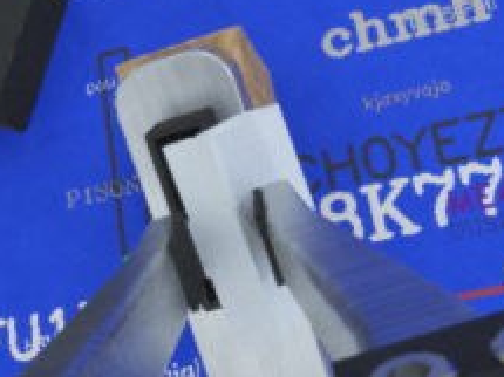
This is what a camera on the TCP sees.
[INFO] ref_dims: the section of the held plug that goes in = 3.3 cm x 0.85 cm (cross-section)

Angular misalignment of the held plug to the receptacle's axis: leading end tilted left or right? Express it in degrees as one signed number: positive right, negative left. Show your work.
Leading end at (289, 194)
20 mm back along its center line: (232, 238)
If it were straight, that would be at (282, 230)
The difference has a component of 44.4 px left
At about 6.39 px/mm, that's 44.4 / 6.39 = 6.9 mm
Its rear end leans asin(6.9 / 20) = 20° that way, so its leading end points right
=> 20

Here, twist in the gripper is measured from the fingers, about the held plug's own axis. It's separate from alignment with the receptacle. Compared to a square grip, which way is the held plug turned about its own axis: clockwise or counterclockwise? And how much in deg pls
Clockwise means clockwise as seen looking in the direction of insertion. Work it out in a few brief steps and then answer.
Across its leading end, its midline runs from (258, 108) to (319, 279)
Square in the fingers, that would run from (261, 107) to (316, 279)
So it's rolled about 2° counterclockwise
=> 2° counterclockwise

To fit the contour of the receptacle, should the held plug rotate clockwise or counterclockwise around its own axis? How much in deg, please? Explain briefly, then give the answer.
Across its leading end, its midline runs from (258, 108) to (319, 279)
Matched to the receptacle, that would run from (261, 107) to (316, 280)
So it's rolled about 3° counterclockwise
=> 3° clockwise

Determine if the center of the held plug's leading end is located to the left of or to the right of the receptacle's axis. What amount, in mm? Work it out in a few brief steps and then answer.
Leading end at (289, 194), receptacle at (204, 216)
Gap along the axis ≈ 4.6 mm
Pushed straight in, it lands at (290, 188)
Its miss has a component of 71.7 px right
Scale that way ≈ 5.39 px/mm
Offset = 71.7 / 5.39 = 13.3 mm
=> 13.3 mm right

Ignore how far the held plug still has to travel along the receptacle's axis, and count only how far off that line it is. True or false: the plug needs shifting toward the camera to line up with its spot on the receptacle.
False

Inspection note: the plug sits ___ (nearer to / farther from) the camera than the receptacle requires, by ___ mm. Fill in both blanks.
Nearer to, 10.9 mm

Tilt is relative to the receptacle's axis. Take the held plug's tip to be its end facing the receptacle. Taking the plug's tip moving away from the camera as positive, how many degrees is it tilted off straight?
-15°

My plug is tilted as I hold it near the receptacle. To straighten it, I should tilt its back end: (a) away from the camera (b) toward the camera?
b

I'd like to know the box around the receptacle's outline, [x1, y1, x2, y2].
[153, 125, 253, 303]

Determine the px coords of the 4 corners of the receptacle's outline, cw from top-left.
(153, 139), (198, 125), (253, 291), (209, 303)

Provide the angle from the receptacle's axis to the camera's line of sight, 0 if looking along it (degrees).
19

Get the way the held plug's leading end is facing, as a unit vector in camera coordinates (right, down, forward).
[0.51, -0.27, 0.82]

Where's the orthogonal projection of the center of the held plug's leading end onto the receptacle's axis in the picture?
(200, 223)

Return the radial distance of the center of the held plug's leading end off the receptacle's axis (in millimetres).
17.2
